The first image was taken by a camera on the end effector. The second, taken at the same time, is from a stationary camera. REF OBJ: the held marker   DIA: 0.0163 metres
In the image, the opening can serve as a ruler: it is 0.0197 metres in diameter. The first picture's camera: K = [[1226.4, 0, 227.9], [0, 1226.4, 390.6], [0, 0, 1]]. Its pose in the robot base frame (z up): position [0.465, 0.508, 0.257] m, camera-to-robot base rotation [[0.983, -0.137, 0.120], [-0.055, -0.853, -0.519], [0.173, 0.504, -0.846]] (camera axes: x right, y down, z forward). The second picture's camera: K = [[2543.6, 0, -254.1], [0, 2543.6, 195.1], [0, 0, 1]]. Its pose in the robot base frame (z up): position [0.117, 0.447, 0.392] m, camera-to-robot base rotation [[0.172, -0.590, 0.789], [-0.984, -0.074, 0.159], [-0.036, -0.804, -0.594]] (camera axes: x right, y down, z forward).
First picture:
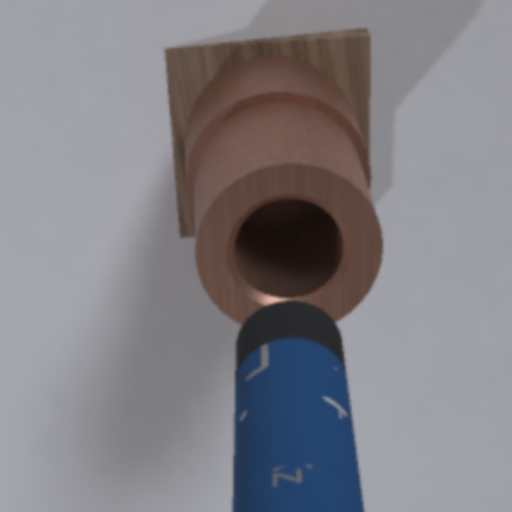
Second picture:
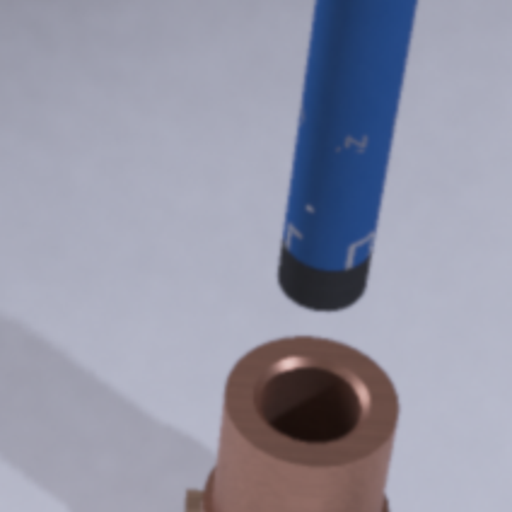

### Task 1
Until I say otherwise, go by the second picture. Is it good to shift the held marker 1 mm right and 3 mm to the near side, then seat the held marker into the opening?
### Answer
Not yet. That move goes the wrong way. Tilt the held marker's back end 2 deg to the far side, pivoting on its leading end. Move the held marker 1 mm right and 3 mm to the far side. Then push it straight in.
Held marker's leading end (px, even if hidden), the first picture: (289, 344)
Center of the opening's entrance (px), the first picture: (289, 252)
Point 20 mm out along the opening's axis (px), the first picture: (297, 304)
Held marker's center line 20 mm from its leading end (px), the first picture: (292, 415)
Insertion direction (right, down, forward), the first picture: [-0.03, -0.52, 0.85]
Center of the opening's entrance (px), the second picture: (311, 400)
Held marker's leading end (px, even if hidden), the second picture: (321, 281)
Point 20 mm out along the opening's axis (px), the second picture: (321, 331)
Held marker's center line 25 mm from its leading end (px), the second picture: (335, 190)
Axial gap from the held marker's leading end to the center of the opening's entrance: 36 mm
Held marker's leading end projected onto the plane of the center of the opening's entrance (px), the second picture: (303, 408)
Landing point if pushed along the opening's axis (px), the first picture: (275, 245)

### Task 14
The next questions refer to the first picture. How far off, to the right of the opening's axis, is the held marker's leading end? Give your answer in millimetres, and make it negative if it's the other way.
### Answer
-2

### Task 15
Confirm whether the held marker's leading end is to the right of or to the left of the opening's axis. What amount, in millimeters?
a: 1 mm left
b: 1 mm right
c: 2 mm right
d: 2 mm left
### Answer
d

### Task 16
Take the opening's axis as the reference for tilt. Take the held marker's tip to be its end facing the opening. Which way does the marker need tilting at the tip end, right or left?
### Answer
Left

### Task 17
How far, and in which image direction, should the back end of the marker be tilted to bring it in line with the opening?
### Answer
2° to the right
